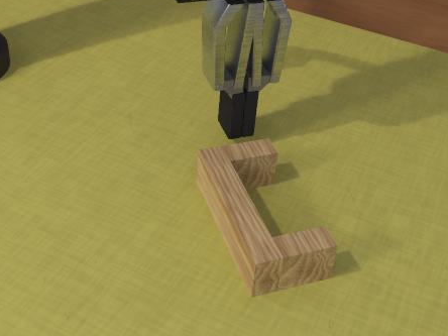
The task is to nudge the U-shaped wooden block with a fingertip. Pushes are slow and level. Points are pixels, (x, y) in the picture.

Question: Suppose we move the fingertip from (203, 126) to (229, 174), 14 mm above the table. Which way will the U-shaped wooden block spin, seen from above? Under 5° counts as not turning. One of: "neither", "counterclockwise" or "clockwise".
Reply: neither

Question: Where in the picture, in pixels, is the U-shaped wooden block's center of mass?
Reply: (250, 212)

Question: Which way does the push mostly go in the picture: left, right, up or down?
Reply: down
